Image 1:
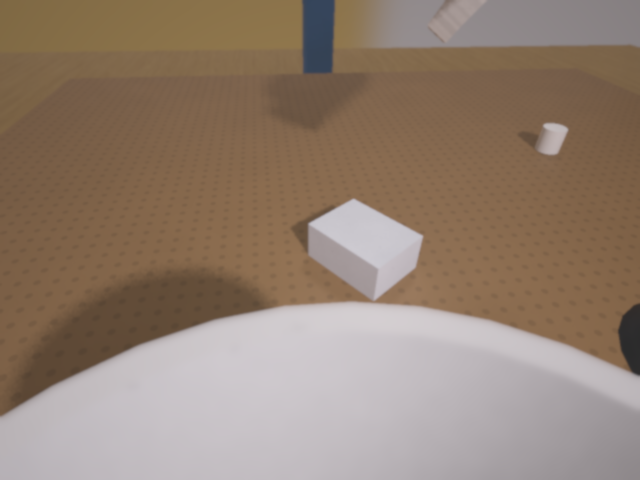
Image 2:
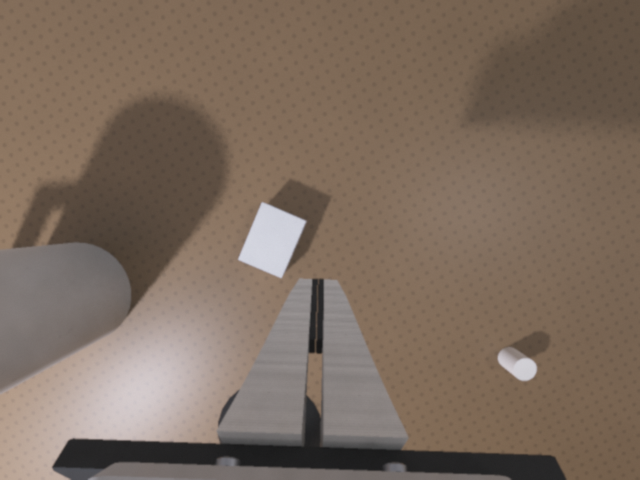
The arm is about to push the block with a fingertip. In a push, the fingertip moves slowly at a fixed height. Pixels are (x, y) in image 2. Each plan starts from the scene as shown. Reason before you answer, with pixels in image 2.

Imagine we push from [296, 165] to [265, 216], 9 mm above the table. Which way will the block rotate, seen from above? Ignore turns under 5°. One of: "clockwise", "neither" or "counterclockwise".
Center of mass: [274, 239]
Looking along the push, its line passes 14 mm right of the center of mass.
Pushing on the right turns it counterclockwise.
Answer: counterclockwise

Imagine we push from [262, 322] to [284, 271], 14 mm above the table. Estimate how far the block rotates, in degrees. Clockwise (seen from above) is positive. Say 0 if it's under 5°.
Center of mass: [274, 239]
Looking along the push, its line passes 16 mm right of the center of mass.
Pushing on the right turns it counterclockwise.
Answer: -10

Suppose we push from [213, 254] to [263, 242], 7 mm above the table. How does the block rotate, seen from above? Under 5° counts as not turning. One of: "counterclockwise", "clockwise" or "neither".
Center of mass: [274, 239]
Looking along the push, its line passes 1 mm right of the center of mass.
The fingertip meets that side 37° from head-on, so it slides along it, and the force ends up right of the center of mass.
That turns it counterclockwise.
Answer: counterclockwise

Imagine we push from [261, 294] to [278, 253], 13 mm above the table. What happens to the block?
Center of mass: [274, 239]
Looking along the push, its line passes 7 mm right of the center of mass.
Pushing on the right turns it counterclockwise.
Answer: It slides, and turns counterclockwise by about 25° (seen from above).

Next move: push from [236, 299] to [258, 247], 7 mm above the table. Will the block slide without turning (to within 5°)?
Center of mass: [274, 239]
Looking along the push, its line passes 8 mm left of the center of mass.
Pushing on the left turns it clockwise.
Answer: No.
